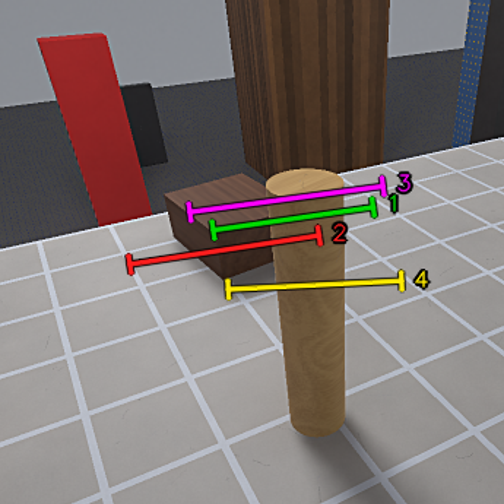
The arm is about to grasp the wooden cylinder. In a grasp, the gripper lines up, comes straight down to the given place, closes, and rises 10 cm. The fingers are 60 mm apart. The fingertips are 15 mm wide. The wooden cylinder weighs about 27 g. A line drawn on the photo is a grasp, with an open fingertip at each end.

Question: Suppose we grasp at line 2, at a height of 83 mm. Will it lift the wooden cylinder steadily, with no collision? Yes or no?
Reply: No
